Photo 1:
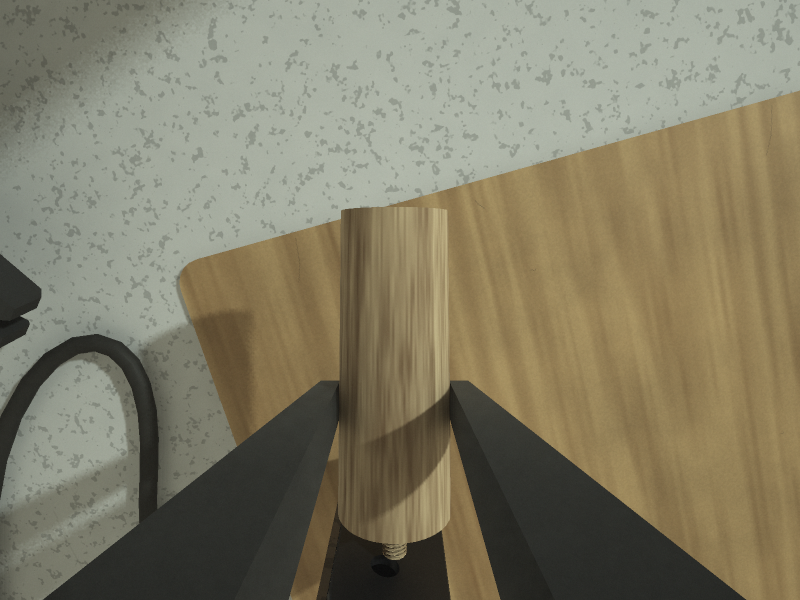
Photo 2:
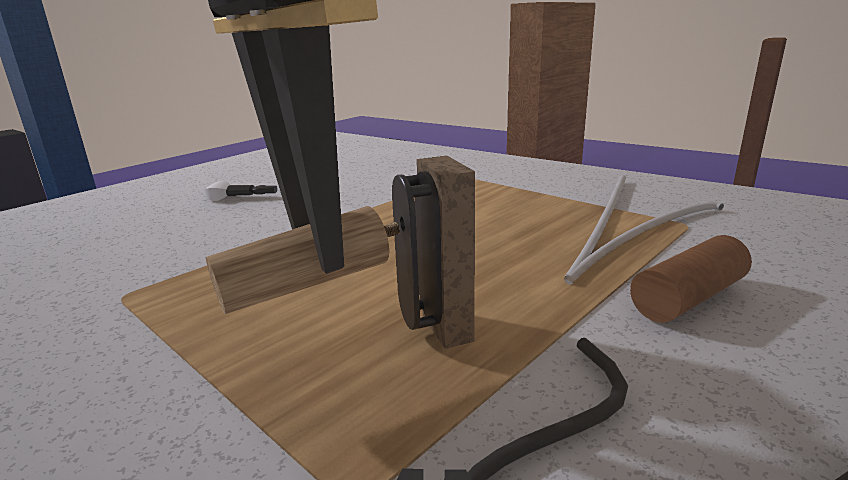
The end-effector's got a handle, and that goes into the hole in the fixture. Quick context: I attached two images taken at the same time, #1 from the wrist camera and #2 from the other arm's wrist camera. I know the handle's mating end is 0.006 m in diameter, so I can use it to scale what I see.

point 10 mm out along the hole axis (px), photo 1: [393, 528]
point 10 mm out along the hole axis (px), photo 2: [381, 227]
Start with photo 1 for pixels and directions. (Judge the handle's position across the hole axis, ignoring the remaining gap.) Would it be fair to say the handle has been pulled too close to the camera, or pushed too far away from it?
pushed
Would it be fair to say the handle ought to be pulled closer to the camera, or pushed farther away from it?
pulled
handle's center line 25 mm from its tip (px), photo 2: [346, 243]
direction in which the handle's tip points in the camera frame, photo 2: [0.85, -0.29, 0.45]
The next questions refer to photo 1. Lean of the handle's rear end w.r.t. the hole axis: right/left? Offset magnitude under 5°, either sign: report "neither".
left
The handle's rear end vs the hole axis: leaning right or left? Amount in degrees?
12° left
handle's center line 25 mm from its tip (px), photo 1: [394, 452]
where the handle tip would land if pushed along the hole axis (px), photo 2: [401, 227]
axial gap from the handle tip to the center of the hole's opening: 2.3 mm
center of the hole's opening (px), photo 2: [402, 224]
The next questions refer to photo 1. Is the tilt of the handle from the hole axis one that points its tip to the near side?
yes
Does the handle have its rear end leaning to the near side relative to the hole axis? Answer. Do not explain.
no
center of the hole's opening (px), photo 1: [385, 565]
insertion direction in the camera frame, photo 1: [-0.20, 0.96, 0.18]
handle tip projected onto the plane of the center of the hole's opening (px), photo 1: [392, 560]
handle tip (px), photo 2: [396, 227]
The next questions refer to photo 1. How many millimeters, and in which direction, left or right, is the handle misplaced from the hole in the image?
1.4 mm, right
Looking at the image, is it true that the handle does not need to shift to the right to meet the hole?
Yes
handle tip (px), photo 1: [394, 552]
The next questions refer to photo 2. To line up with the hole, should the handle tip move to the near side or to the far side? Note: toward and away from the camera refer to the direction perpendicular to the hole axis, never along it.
near side
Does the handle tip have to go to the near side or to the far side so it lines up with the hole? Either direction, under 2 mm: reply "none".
near side
